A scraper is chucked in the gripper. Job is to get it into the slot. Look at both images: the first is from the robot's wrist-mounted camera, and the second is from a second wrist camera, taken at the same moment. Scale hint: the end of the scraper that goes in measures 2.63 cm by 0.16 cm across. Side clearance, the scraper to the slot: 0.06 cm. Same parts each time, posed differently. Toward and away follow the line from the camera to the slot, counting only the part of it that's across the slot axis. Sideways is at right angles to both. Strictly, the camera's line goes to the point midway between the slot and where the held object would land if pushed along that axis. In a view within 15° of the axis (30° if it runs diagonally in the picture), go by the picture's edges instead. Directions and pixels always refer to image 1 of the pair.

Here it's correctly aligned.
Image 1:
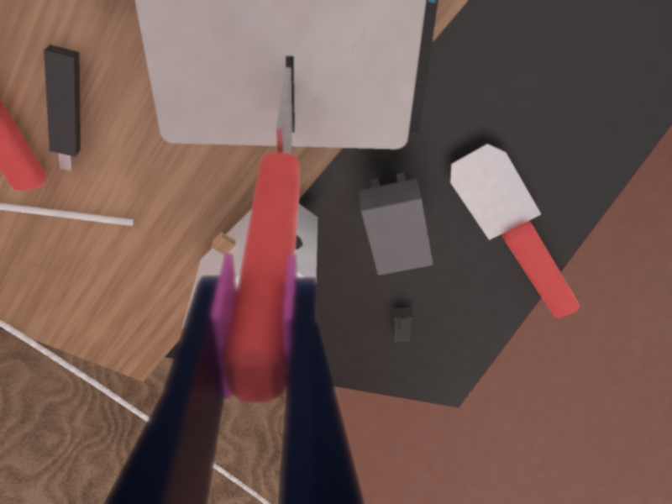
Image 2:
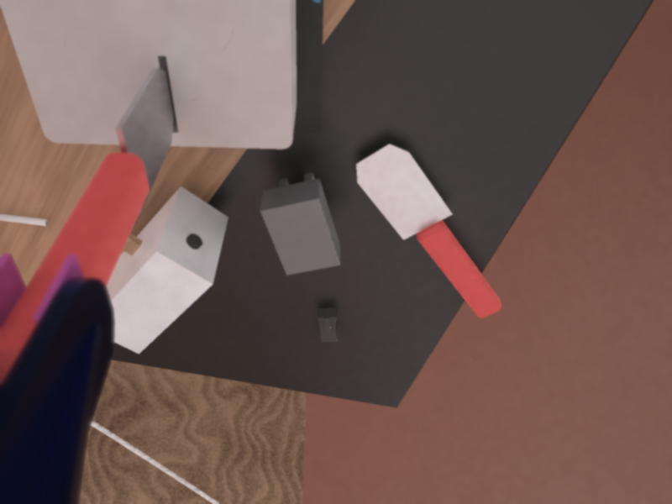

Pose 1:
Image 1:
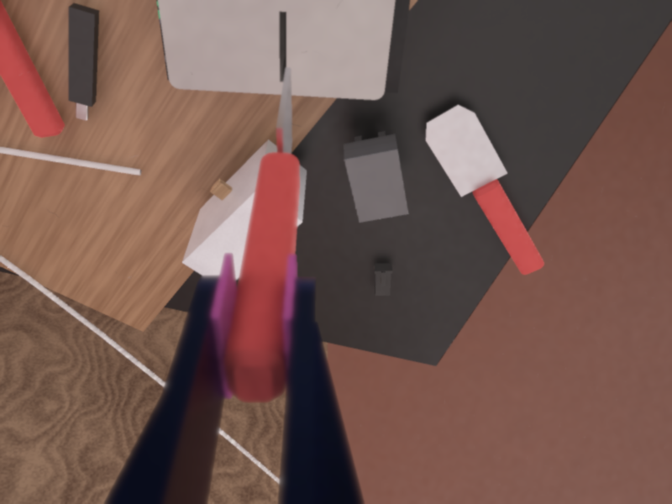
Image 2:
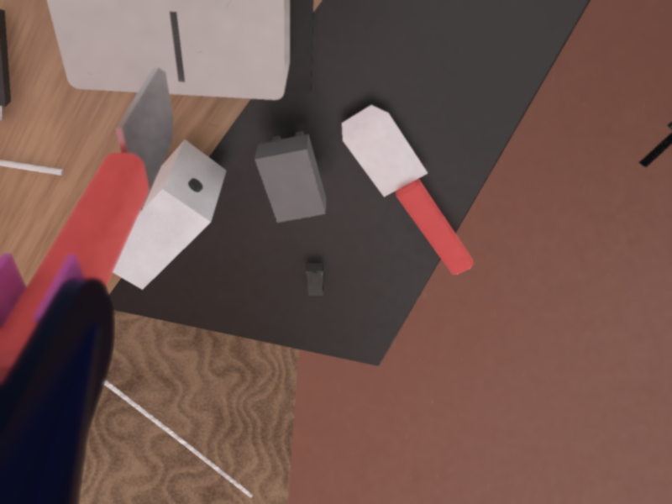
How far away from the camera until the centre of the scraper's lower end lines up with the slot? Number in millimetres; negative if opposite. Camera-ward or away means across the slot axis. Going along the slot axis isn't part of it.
-1

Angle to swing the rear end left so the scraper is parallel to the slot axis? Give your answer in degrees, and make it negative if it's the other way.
1

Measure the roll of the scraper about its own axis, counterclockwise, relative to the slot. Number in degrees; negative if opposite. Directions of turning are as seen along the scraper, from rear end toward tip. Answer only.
1

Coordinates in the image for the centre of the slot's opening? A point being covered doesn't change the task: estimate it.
[282, 48]

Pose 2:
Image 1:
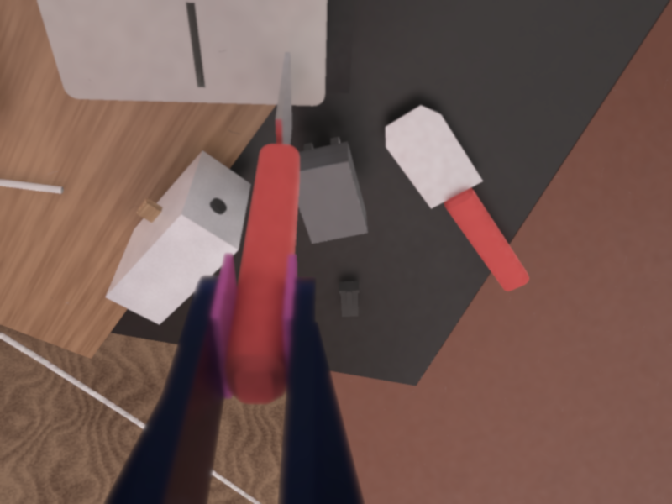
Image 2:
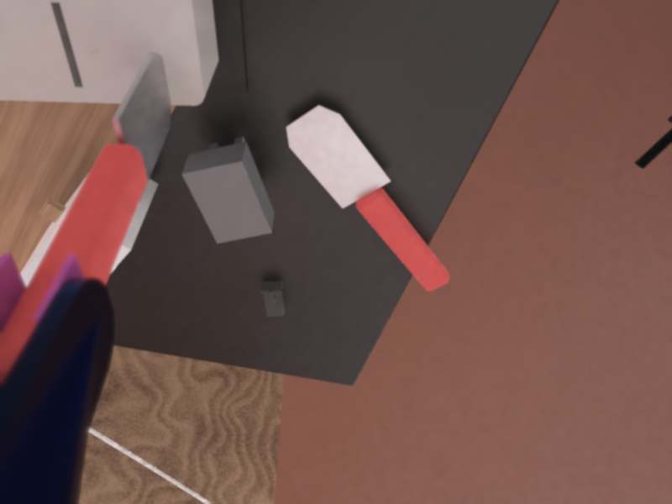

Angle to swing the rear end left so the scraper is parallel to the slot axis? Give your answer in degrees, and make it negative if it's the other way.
1

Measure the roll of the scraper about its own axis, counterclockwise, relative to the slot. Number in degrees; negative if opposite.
0

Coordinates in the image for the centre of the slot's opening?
[196, 47]

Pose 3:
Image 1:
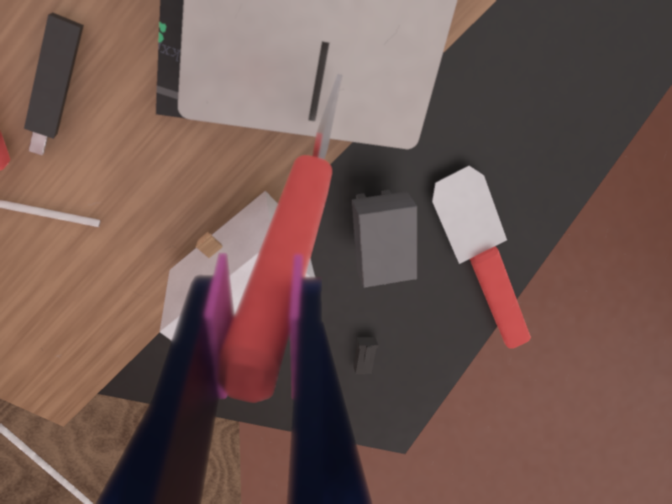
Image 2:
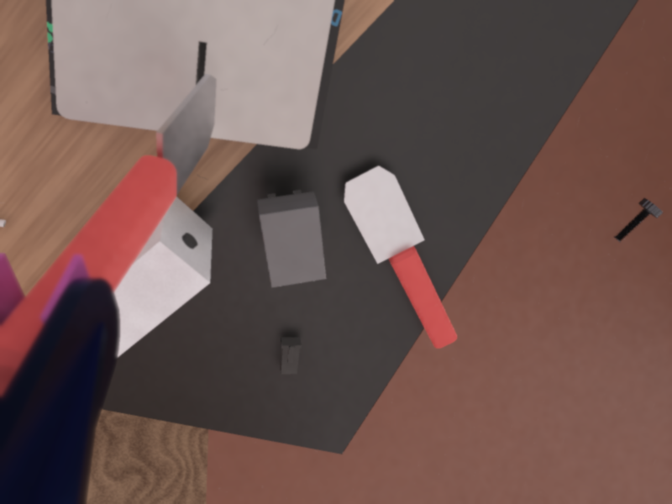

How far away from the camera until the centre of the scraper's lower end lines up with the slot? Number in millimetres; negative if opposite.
-6

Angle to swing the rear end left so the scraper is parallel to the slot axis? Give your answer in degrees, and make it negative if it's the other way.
-19

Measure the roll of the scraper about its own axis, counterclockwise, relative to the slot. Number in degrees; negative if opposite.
1

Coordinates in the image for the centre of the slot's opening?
[318, 82]

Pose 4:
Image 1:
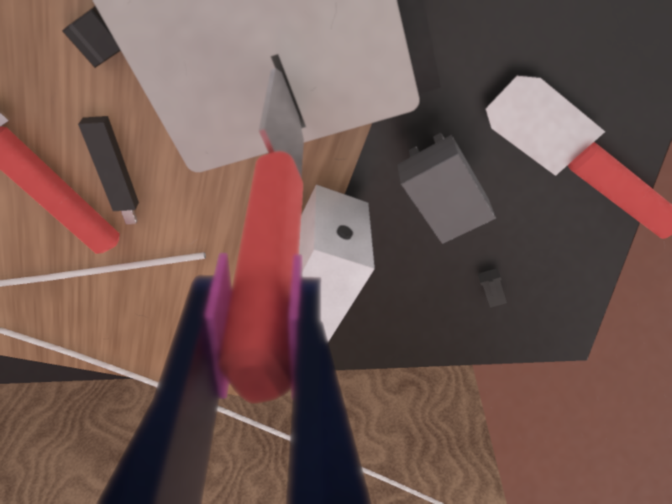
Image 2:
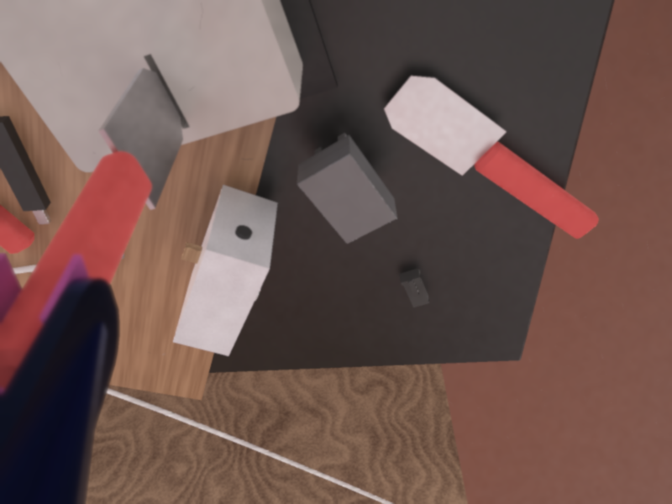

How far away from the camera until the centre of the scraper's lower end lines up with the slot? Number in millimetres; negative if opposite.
0

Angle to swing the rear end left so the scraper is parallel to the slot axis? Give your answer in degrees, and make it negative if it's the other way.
0

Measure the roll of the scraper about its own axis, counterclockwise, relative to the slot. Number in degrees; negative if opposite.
0

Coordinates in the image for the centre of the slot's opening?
[289, 93]
